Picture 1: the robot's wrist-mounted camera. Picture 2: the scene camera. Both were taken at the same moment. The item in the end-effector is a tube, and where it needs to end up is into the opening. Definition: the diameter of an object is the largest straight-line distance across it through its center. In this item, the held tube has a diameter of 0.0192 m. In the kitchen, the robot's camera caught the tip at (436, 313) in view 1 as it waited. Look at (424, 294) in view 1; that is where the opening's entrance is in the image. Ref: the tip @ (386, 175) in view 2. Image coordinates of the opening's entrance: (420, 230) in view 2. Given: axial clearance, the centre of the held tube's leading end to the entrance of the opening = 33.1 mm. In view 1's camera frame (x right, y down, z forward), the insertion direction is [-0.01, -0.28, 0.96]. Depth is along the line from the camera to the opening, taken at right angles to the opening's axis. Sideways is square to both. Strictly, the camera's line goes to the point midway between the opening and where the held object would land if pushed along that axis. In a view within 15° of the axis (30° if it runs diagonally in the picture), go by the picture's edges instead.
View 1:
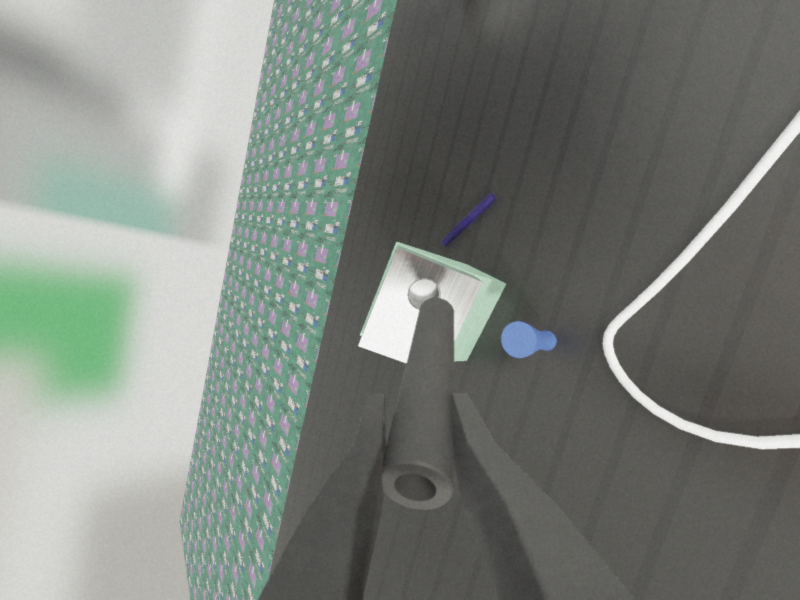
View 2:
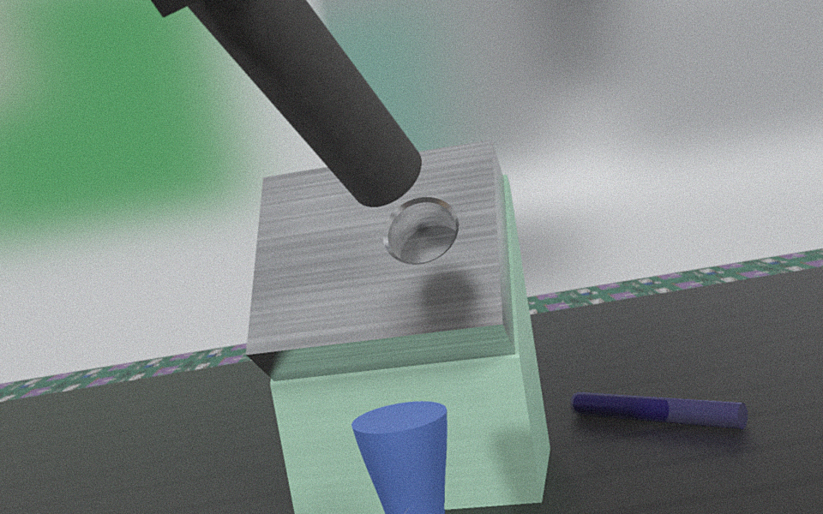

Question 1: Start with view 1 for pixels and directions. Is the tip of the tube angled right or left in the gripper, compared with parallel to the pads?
right

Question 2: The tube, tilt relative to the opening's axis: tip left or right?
right

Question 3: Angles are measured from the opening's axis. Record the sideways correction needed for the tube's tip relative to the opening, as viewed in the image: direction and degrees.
Left, 13°

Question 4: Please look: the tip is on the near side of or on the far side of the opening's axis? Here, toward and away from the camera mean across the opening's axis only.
far side

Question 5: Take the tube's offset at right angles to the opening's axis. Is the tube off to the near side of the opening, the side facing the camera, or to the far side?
far

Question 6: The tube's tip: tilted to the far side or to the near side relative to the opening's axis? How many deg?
near side, 5 degrees

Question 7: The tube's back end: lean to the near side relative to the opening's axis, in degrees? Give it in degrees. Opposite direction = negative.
-5
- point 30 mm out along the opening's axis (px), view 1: (428, 309)
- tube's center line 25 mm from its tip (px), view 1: (433, 339)
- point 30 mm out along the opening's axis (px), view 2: (389, 168)
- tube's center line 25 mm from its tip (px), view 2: (333, 108)
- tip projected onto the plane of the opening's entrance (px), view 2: (420, 242)
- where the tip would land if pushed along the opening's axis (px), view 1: (429, 296)
